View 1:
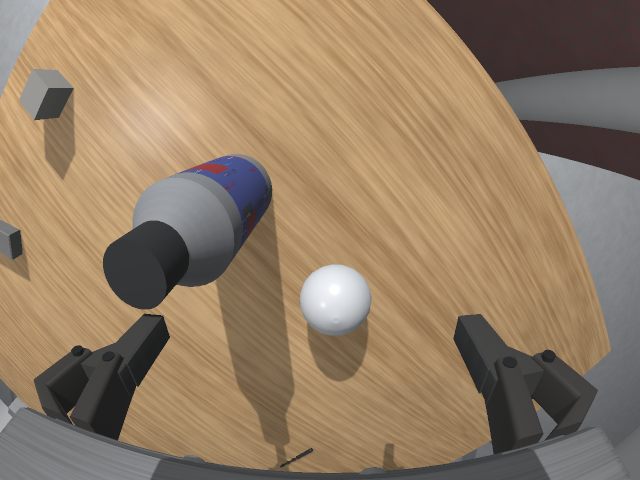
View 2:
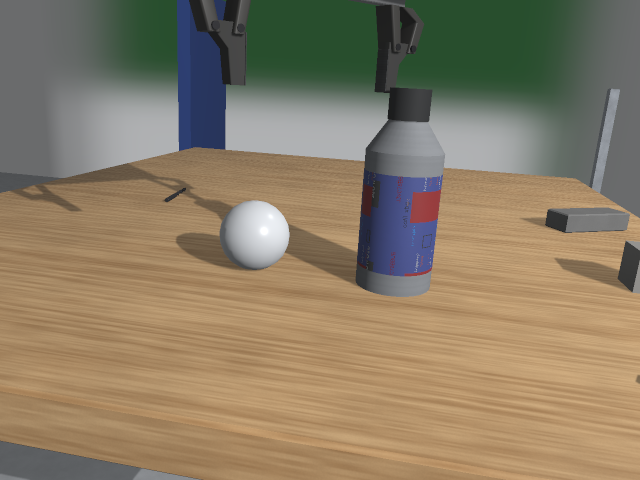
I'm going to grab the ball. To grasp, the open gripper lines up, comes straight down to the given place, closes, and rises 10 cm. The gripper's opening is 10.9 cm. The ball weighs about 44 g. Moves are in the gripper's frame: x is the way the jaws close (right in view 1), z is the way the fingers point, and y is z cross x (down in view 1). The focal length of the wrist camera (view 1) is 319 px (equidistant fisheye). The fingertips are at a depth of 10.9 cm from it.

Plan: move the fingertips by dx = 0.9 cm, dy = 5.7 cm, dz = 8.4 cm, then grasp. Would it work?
No.

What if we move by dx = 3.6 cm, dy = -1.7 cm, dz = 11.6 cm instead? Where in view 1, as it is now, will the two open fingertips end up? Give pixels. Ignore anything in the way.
[290, 203] and [449, 202]
